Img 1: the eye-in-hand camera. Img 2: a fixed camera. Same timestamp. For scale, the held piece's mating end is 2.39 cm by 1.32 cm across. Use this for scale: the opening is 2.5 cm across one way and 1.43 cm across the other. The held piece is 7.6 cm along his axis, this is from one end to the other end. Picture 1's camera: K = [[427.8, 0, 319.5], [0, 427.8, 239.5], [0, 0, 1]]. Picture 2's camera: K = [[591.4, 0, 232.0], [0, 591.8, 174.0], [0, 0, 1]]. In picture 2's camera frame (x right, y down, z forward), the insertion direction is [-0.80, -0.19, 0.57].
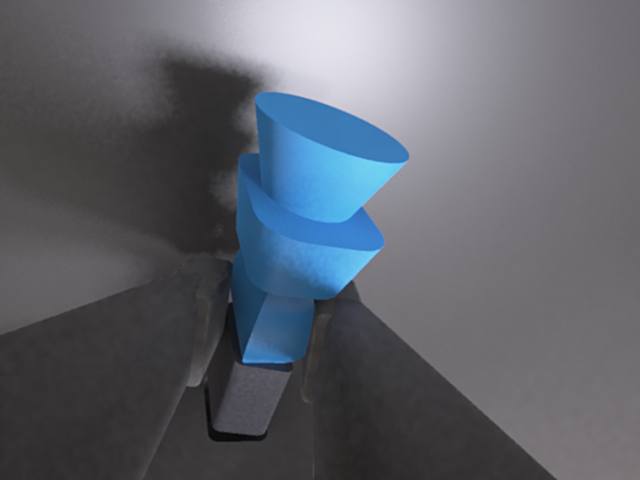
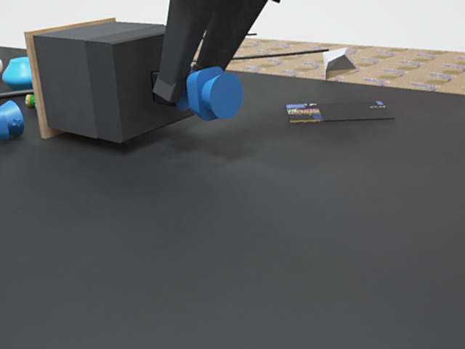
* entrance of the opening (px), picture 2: (158, 86)
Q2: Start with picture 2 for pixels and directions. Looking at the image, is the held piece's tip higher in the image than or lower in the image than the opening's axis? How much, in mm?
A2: lower, 0.2 mm
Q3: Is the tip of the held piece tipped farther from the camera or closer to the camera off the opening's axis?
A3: farther
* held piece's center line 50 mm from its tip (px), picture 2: (202, 92)
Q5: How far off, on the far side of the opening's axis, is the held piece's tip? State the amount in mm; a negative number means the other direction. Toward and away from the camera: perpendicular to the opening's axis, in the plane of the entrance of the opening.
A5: 0.1
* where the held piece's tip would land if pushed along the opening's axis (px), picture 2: (158, 86)
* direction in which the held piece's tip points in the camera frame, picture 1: [-0.33, 0.82, 0.46]
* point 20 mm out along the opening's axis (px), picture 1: (237, 346)
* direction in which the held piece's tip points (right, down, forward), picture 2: [-0.67, -0.19, 0.72]
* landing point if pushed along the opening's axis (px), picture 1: (233, 401)
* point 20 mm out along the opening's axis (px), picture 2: (178, 88)
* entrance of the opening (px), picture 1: (233, 402)
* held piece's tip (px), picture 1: (233, 396)
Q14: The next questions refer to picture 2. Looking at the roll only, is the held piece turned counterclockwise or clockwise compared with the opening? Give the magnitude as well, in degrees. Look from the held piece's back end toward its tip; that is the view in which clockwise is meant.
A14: 0°
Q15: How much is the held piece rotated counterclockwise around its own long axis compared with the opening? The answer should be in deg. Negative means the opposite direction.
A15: 0
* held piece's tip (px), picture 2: (160, 86)
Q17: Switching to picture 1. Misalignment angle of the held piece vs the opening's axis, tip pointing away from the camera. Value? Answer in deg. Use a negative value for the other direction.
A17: 1
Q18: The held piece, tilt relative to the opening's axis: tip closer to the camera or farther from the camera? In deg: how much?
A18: farther, 1°
